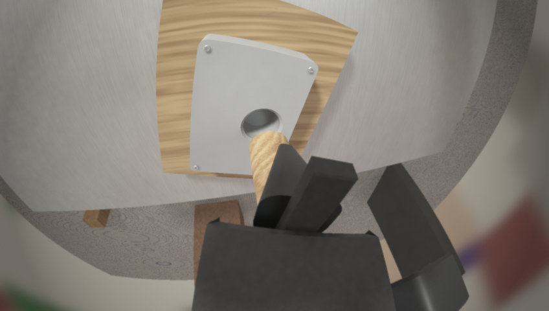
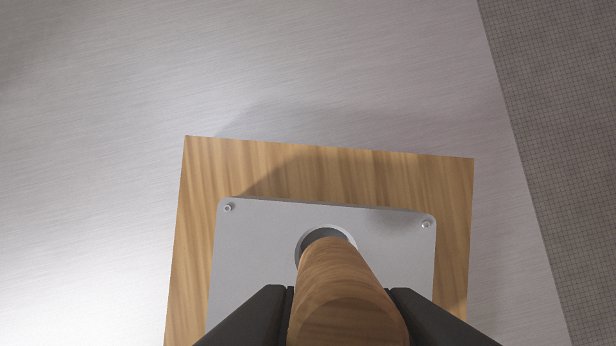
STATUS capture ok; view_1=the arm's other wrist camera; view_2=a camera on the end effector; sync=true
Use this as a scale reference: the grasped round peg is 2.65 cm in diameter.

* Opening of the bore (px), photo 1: (262, 127)
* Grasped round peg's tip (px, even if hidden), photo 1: (268, 145)
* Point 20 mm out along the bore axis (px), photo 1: (266, 144)
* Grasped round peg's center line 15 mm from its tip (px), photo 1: (272, 160)
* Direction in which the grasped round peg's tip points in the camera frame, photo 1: [-0.19, -0.68, 0.70]
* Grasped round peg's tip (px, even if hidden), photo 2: (330, 267)
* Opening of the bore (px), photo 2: (326, 256)
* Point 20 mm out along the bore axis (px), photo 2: (329, 271)
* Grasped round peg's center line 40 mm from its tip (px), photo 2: (343, 326)
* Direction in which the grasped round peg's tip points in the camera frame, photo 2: [0.00, 0.04, 1.00]
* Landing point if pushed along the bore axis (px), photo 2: (327, 253)
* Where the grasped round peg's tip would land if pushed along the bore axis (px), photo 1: (263, 127)
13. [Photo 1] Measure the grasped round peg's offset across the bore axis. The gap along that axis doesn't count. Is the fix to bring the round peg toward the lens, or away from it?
Toward the lens, 1.0 mm.
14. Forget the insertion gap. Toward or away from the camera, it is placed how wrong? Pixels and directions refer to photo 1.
Too far away from the camera
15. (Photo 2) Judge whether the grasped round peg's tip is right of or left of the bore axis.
Right
